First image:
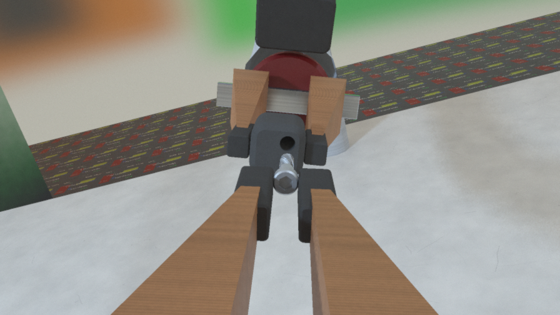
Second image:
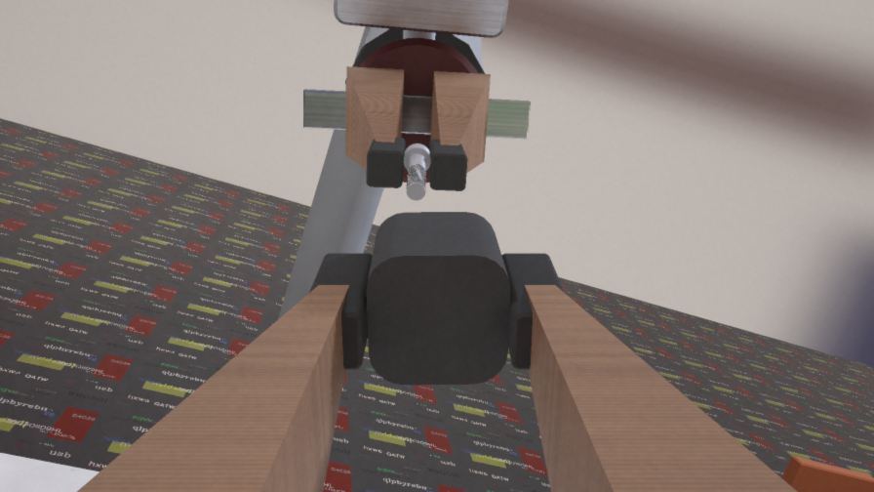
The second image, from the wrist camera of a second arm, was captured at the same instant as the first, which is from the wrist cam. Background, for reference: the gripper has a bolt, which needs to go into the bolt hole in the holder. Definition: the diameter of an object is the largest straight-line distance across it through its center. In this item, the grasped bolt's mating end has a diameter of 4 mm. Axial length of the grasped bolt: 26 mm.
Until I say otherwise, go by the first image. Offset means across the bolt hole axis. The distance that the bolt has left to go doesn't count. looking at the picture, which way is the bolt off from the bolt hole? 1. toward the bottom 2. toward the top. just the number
2
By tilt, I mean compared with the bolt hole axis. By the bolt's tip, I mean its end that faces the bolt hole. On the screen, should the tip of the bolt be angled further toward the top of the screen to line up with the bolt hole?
Yes
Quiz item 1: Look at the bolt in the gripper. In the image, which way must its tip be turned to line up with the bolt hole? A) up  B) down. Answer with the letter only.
A
